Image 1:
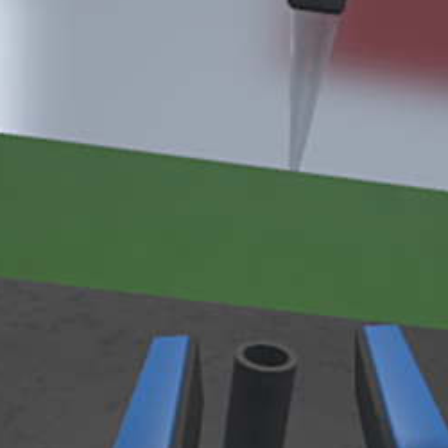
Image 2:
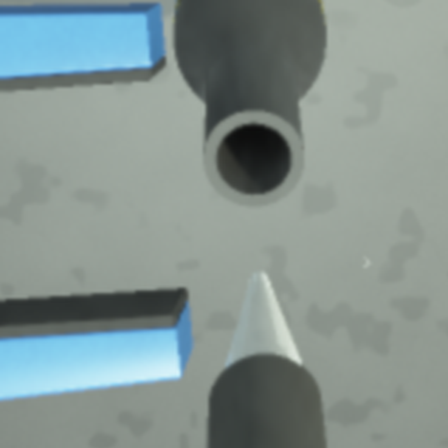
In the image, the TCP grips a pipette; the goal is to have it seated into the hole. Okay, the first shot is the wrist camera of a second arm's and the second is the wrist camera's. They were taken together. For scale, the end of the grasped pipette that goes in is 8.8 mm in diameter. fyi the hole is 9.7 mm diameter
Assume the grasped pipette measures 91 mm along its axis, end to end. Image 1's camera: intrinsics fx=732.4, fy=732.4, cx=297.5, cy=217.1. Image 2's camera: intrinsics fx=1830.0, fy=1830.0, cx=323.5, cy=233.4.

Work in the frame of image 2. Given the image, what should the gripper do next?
It's lined up and straight, so guide it straight in.
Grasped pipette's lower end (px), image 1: (293, 171)
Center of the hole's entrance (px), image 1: (266, 355)
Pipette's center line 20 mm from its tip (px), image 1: (307, 64)
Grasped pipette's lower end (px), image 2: (259, 278)
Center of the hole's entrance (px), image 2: (254, 159)
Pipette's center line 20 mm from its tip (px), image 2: (262, 357)
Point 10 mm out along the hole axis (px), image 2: (254, 186)
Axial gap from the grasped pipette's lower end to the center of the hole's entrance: 0.0386 m
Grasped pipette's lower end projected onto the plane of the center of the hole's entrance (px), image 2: (255, 160)
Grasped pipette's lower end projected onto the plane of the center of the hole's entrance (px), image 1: (267, 355)
